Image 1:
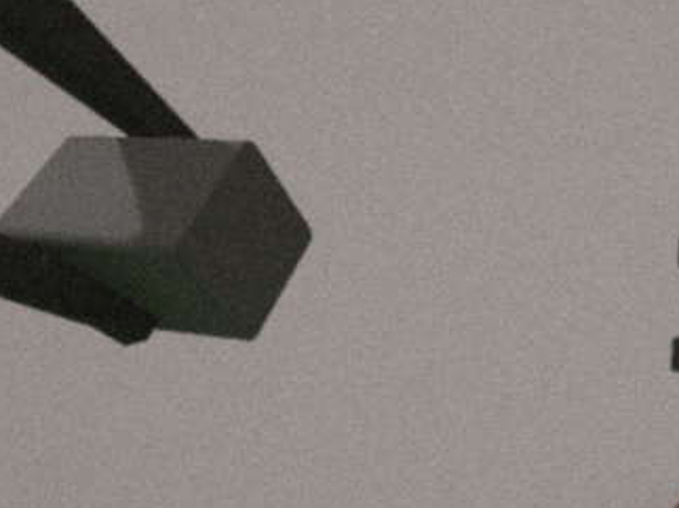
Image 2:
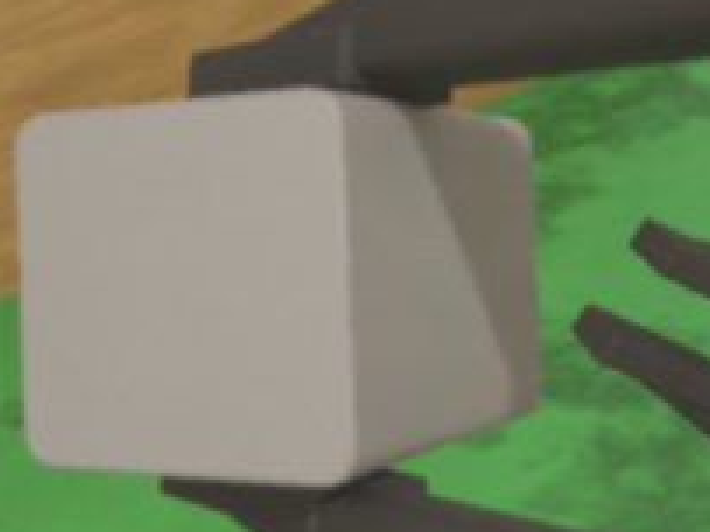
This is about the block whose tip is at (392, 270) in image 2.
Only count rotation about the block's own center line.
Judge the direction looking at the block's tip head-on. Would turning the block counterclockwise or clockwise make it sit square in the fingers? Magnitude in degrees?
Counterclockwise, 5 deg
